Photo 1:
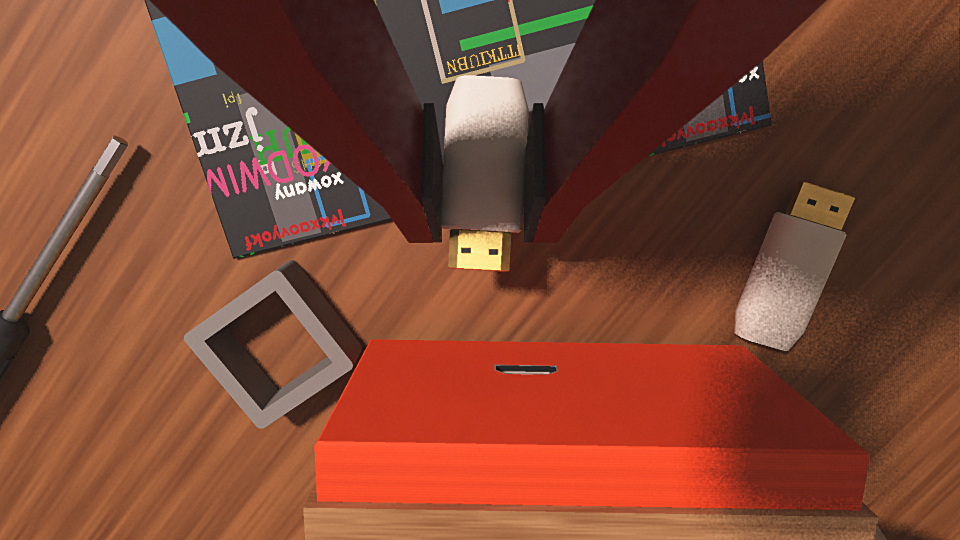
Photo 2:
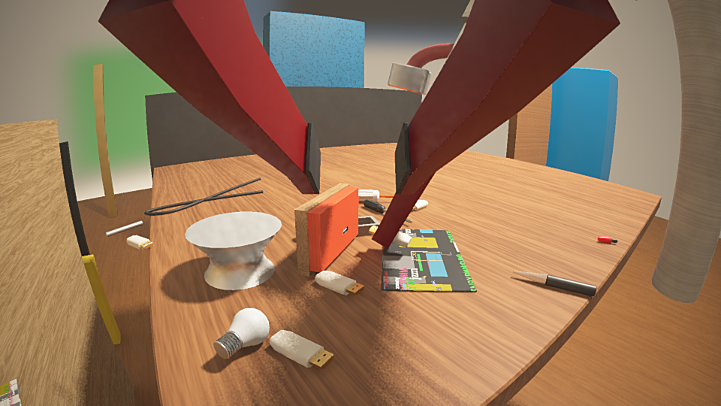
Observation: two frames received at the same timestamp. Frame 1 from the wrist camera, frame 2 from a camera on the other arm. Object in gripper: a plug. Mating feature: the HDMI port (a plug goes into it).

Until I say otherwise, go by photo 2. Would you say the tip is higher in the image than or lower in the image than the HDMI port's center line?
higher
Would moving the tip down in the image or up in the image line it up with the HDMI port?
down
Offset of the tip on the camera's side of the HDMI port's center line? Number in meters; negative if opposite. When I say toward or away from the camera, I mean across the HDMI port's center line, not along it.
-0.011
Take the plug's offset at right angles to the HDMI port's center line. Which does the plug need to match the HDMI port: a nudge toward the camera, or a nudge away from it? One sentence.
It needs a nudge toward the camera.
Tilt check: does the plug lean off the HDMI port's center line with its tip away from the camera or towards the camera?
towards
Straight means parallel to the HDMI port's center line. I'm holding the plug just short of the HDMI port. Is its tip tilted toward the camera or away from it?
Toward the camera.
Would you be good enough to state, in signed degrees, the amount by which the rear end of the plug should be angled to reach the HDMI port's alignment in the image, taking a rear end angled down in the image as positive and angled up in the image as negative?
-12°
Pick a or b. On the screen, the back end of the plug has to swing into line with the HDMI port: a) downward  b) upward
b
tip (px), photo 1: x=478, y=269
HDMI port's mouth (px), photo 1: x=526, y=369
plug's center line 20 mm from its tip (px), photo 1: x=483, y=182
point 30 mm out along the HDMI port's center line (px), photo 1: x=530, y=246
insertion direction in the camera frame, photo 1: [-0.01, 0.97, 0.23]
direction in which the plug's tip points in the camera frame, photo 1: [-0.06, 1.00, 0.02]
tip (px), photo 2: x=371, y=228
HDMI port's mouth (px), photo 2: x=345, y=229
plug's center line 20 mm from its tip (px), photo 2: x=388, y=234
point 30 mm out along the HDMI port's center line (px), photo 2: x=372, y=233
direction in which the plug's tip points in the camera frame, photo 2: [-0.91, -0.31, 0.29]
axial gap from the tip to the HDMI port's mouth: 0.024 m
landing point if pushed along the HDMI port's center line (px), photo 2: x=349, y=225
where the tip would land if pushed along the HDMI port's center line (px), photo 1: x=477, y=369
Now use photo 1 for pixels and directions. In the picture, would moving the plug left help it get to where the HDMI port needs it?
No
